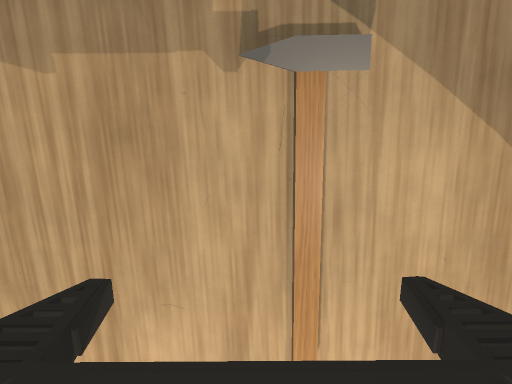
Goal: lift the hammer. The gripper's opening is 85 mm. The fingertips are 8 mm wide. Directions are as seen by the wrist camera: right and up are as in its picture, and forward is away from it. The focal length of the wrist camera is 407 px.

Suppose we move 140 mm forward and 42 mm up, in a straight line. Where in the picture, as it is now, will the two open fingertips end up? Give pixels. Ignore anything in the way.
(189, 171) and (322, 170)

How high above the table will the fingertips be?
25 mm

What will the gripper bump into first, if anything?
Nothing

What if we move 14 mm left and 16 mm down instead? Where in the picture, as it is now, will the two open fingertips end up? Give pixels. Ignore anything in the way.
(66, 344) and (353, 342)

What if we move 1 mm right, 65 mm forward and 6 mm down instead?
(164, 269) and (351, 268)

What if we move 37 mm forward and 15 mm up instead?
(146, 228) and (366, 227)

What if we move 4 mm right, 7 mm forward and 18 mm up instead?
(132, 227) and (403, 225)

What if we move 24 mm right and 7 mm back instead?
(190, 296) and (494, 293)
